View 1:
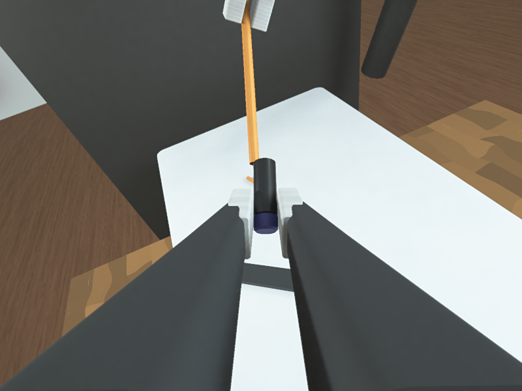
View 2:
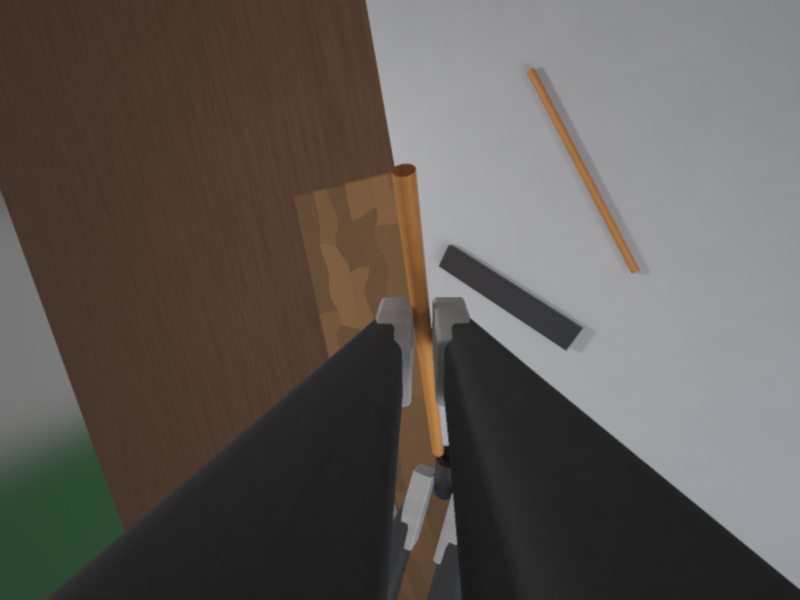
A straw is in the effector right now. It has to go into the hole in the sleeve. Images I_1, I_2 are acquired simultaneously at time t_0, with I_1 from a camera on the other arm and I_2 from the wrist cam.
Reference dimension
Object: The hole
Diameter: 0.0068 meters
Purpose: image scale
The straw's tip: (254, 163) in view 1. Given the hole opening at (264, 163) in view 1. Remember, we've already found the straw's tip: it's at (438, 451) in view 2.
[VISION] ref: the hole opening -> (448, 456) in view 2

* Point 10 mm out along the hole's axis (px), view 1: (264, 148)
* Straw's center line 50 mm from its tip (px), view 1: (249, 88)
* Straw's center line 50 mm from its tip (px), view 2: (432, 404)
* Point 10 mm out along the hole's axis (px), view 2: (449, 446)
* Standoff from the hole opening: 0.6 mm
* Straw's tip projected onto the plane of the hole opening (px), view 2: (438, 451)
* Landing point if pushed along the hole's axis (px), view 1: (254, 164)

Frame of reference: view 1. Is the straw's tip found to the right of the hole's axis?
No

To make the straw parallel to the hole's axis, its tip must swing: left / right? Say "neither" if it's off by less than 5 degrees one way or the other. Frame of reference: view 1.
neither

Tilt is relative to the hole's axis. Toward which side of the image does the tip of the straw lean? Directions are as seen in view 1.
Right

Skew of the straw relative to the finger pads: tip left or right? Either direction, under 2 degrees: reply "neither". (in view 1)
Right

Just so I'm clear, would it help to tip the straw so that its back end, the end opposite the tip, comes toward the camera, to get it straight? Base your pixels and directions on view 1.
No

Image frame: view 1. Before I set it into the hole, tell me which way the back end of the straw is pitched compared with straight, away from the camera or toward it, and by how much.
Toward the camera by 7°

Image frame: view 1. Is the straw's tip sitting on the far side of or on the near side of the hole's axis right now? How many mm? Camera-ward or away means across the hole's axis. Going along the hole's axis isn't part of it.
Far side, 0.7 mm
